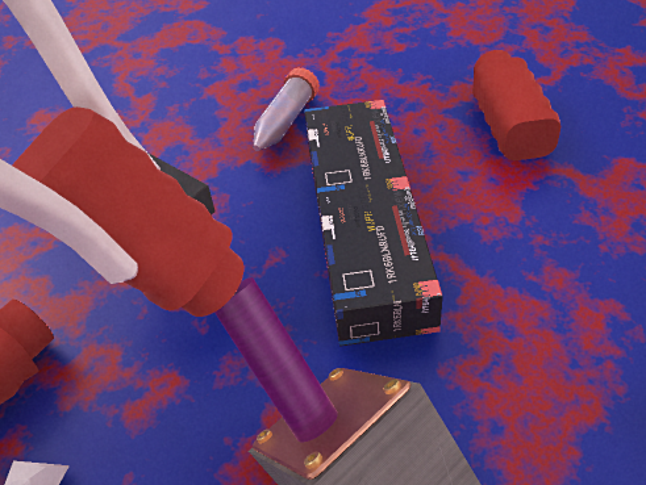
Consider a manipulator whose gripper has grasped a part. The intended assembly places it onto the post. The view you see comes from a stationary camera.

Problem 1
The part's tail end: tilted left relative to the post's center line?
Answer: yes

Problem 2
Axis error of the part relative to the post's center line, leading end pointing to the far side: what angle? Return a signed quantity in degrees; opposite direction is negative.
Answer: 27

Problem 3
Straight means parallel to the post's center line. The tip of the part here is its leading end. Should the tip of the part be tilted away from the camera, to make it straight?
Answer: No

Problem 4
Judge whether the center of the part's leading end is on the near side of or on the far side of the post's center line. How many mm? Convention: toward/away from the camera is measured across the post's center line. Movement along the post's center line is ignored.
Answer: Unclear from this view: somewhere between 17.0 mm to the near side and 6.0 mm to the near side. A closer look or another angle would help.
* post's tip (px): (231, 291)
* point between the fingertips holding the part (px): (140, 225)
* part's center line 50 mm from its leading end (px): (102, 193)
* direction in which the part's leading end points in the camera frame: [0.52, 0.60, 0.60]
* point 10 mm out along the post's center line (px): (216, 267)
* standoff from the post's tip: 6.3 mm
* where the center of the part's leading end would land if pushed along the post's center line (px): (225, 300)
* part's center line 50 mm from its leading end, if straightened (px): (132, 155)
